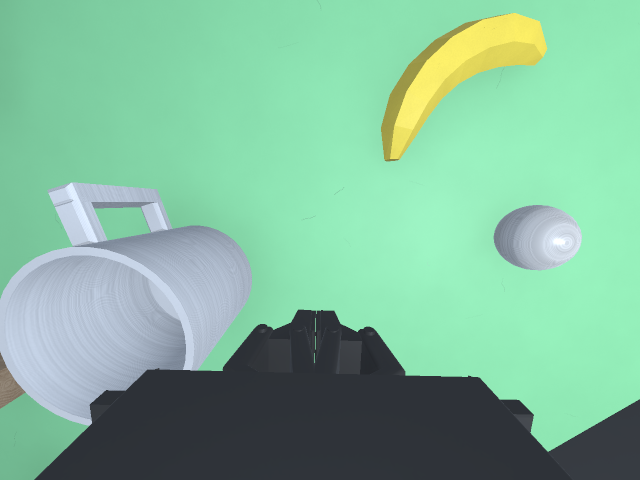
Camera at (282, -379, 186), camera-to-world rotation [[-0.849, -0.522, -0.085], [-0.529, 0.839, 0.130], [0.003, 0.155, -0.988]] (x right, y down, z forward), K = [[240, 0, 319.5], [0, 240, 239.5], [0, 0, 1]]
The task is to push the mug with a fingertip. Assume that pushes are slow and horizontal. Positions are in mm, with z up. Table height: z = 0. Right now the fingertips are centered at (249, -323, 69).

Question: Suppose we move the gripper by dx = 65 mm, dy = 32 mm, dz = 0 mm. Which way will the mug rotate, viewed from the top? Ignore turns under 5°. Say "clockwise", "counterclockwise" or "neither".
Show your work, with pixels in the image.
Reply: The push goes from (315, 328) to (176, 315).
In the image, it goes mostly left.
The center of mass is at (167, 287). Projected to the push's height, it's at (128, 308).
The push's line passes through the center of mass.
Pushing left, through the center of mass, slides it with almost no turn.
Answer: neither

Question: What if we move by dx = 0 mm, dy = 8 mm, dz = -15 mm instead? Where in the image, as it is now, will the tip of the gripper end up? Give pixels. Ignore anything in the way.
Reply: (309, 325)

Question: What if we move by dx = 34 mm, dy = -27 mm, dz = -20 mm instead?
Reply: (290, 243)

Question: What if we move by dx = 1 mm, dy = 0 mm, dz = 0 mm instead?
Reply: (313, 326)

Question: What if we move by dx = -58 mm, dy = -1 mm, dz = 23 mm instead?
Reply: (426, 416)

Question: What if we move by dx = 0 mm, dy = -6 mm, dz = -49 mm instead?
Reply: (321, 286)

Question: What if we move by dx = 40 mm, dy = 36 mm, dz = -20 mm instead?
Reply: (230, 325)
